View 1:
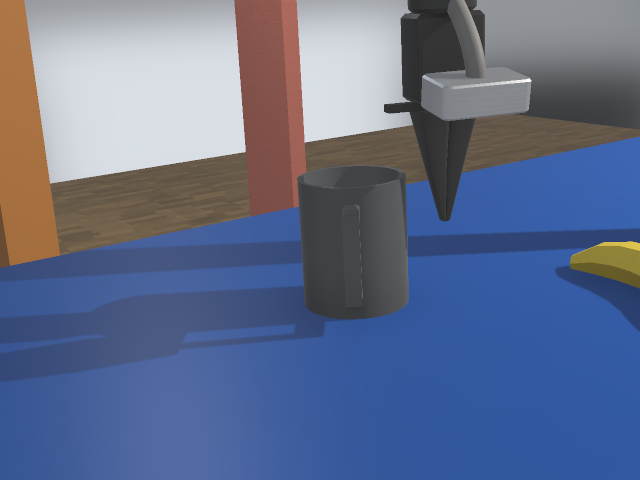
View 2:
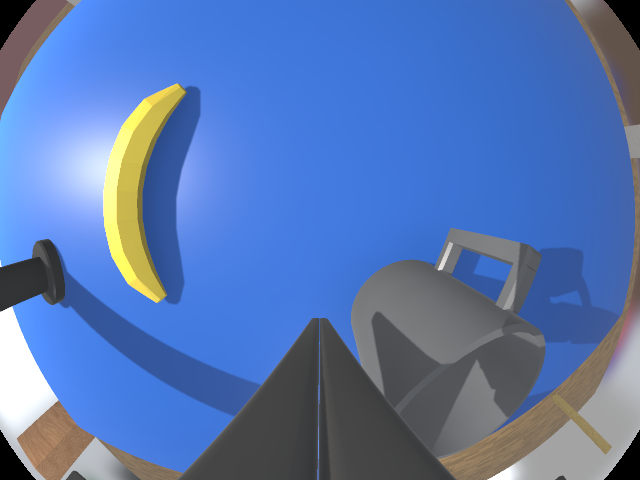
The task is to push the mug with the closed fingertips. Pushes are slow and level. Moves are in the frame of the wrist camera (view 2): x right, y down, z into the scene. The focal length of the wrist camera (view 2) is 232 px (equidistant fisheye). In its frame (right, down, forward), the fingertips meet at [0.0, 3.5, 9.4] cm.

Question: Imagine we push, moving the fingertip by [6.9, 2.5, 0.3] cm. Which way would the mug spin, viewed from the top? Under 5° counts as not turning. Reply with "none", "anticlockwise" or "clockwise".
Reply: none

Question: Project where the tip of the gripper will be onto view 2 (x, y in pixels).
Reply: [452, 354]
